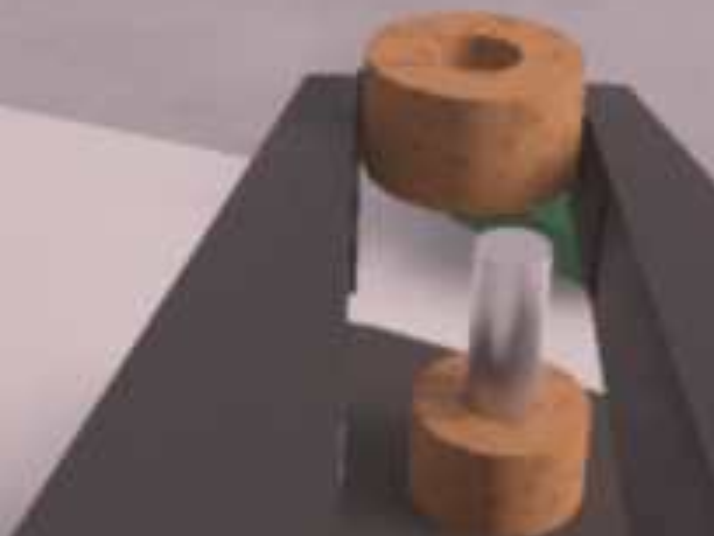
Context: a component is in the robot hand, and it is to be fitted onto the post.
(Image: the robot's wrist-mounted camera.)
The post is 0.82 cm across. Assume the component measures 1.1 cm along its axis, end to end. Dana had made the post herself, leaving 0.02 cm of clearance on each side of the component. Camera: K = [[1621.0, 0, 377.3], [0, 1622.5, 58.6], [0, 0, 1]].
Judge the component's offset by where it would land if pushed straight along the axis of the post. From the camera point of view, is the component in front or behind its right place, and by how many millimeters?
In front, 17.7 mm
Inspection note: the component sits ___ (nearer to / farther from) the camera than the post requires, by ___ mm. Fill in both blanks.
Nearer to, 17.7 mm
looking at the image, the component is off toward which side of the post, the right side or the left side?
the left side
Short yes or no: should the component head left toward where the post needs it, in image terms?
No
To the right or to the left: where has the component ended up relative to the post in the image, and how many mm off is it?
To the left, 5.0 mm
